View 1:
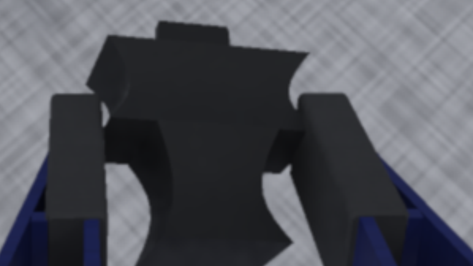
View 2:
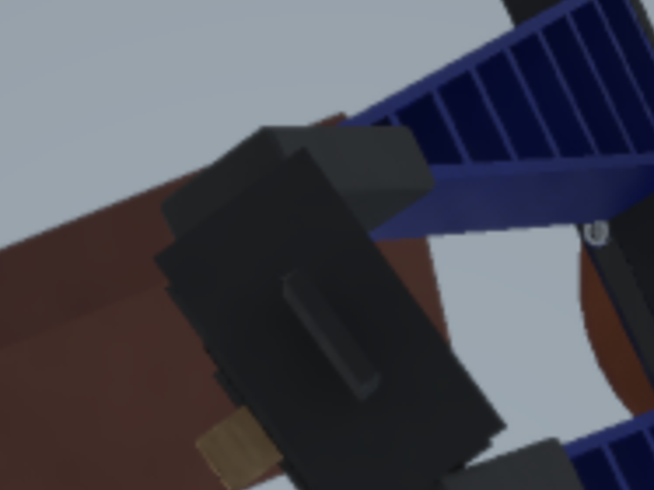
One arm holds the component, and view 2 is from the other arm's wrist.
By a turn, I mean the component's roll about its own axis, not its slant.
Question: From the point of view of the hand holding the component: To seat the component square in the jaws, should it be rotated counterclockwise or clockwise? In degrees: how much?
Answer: 10 degrees counterclockwise

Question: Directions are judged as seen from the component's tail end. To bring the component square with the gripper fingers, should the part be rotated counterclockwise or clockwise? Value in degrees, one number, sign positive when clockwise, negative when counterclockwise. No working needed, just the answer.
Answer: -10

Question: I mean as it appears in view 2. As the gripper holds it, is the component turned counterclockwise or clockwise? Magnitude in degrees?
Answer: 10 degrees counterclockwise

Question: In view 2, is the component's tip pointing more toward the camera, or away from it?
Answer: toward
